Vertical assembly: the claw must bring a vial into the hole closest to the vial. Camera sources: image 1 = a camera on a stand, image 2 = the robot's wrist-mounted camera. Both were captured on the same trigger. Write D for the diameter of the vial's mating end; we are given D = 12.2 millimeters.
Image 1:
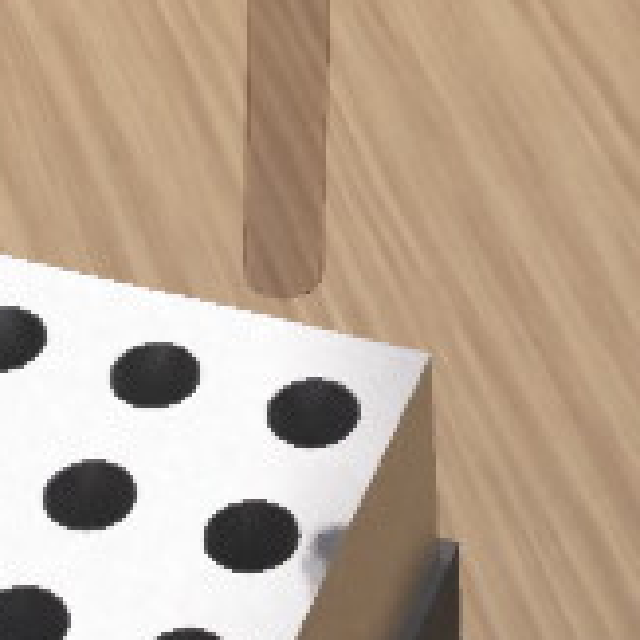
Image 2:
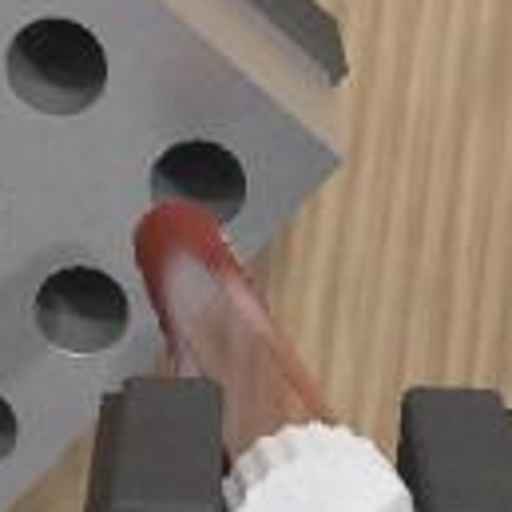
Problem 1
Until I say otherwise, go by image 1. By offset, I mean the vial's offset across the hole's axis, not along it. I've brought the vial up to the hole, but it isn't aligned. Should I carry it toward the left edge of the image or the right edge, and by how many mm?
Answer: The right edge, 2.9 mm

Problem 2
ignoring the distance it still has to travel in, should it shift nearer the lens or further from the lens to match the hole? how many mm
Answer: nearer the lens, 1.4 mm

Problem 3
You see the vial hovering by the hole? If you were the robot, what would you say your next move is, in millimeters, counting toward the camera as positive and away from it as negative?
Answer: +1.4 mm

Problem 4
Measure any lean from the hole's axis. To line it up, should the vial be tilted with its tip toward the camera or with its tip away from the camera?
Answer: Tilt it 11° with its tip away from the camera.

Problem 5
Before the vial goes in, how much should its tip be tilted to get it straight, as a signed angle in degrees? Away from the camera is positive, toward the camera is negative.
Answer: +11°

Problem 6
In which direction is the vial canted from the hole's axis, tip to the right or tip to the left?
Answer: Left

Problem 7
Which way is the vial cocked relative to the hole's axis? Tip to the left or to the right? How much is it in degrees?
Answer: 5° left
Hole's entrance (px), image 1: [312, 412]
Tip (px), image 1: [283, 279]
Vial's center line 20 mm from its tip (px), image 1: [285, 170]
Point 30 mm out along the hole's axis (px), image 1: [302, 280]
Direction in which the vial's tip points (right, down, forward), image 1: [0.01, 0.81, 0.58]
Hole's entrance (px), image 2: [197, 187]
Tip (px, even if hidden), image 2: [176, 244]
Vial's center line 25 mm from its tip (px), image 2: [198, 289]
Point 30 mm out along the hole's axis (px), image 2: [193, 261]
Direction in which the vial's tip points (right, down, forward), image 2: [-0.18, -0.27, 0.95]
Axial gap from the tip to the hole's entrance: 29.2 mm
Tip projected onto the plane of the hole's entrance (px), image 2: [182, 173]
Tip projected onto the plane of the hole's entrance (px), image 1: [294, 407]
